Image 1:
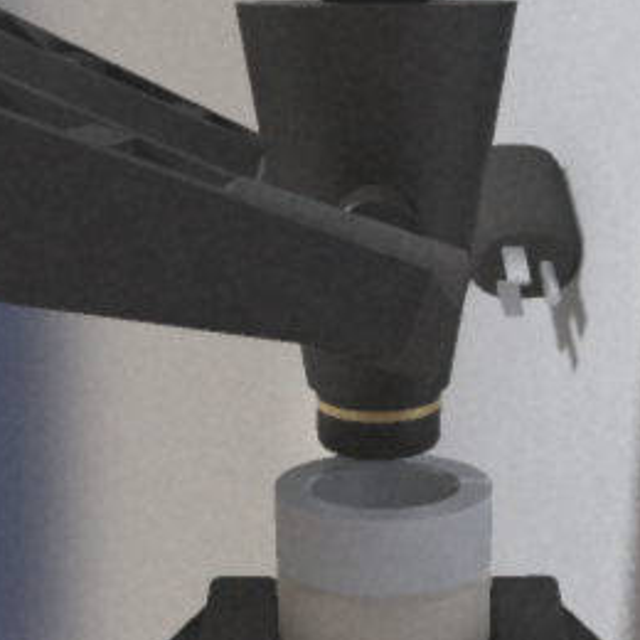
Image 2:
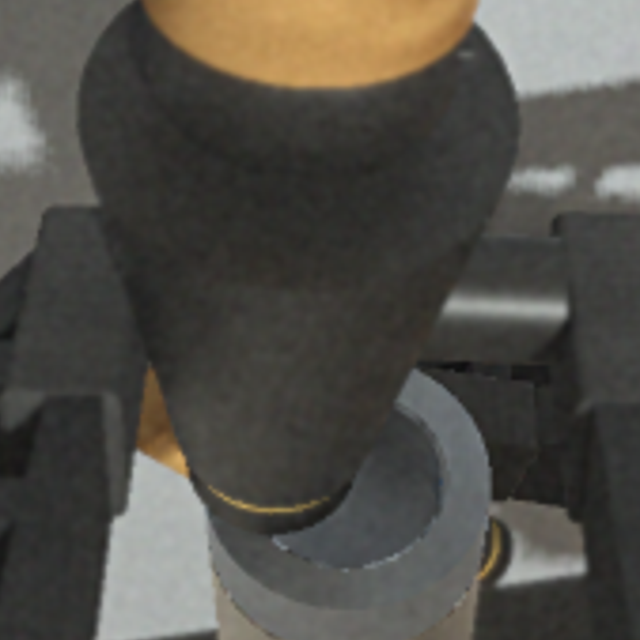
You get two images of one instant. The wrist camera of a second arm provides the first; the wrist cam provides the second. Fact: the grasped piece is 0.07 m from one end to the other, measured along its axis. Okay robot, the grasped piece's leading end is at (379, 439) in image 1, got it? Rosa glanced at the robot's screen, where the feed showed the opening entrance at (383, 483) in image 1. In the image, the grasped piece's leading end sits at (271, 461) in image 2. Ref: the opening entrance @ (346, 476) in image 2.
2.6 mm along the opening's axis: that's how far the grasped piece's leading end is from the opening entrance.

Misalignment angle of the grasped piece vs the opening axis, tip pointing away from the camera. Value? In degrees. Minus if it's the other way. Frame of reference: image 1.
4

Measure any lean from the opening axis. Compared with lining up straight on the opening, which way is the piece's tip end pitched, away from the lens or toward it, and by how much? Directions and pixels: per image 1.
Away from the lens, 4°

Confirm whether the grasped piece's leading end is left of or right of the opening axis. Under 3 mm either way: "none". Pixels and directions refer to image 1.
none

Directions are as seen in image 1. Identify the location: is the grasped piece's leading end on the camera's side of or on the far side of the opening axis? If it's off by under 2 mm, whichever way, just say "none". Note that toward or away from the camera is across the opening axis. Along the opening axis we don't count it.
Far side

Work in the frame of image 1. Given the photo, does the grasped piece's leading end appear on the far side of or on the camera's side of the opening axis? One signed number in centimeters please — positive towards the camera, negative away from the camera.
-0.49
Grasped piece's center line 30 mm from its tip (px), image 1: (376, 90)
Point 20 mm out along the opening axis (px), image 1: (382, 251)
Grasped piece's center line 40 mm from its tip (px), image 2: (302, 66)
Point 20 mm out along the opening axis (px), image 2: (348, 310)
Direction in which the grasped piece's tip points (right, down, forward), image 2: [-0.06, 0.62, 0.78]
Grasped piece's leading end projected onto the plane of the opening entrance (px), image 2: (272, 480)
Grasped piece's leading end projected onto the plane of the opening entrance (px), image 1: (379, 467)

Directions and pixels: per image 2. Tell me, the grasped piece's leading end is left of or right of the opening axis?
Left

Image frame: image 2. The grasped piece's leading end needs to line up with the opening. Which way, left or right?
Right
